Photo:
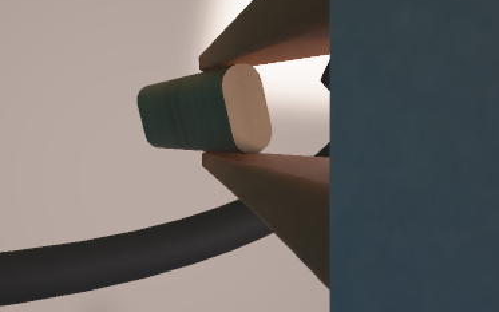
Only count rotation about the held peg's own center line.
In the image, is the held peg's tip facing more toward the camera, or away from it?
Away
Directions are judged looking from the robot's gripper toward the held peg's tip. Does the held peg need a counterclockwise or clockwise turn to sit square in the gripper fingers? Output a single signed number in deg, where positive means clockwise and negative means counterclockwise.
+13
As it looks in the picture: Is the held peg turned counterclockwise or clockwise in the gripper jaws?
Counterclockwise
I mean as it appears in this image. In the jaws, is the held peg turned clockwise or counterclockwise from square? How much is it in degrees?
Counterclockwise, 13°
